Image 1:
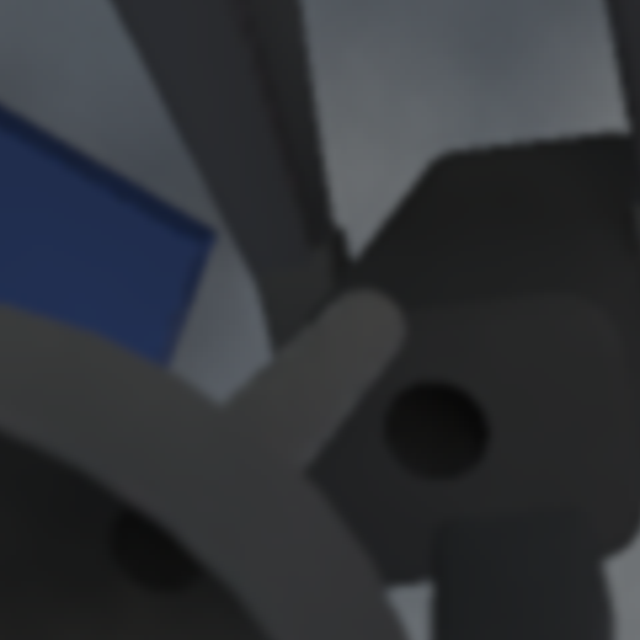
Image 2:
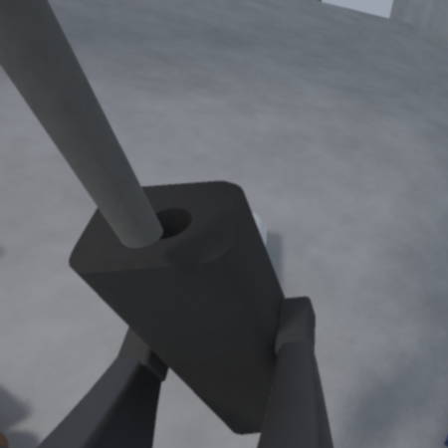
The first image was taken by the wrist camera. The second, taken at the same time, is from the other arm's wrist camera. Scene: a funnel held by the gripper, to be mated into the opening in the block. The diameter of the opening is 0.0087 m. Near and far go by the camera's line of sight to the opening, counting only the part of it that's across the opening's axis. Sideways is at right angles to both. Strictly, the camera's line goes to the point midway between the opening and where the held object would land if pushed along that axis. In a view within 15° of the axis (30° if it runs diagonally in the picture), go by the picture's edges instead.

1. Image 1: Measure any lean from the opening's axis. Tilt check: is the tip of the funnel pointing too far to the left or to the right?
right

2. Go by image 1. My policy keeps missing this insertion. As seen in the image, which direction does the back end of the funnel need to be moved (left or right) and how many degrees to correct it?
Right, 3.6 degrees

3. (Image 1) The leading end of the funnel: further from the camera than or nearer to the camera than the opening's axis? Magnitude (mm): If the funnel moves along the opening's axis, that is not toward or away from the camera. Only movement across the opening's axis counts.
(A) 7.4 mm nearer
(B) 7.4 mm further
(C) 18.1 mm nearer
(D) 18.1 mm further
A

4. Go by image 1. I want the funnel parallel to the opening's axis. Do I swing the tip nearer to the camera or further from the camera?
further

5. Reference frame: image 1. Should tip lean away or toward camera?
away
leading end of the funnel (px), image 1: (366, 326)
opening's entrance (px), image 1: (436, 431)
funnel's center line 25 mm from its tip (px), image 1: (274, 425)
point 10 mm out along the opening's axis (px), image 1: (418, 469)
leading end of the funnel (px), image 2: (142, 234)
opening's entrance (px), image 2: (167, 223)
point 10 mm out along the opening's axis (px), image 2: (138, 176)
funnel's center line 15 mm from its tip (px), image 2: (88, 143)
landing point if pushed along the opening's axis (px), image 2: (164, 265)
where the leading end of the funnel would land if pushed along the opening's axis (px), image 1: (381, 304)

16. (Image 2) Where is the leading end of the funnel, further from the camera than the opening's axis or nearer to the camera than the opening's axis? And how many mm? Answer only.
10.6 mm nearer

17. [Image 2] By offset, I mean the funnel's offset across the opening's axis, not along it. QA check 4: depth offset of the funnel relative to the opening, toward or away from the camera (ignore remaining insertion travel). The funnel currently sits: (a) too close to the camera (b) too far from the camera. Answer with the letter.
a
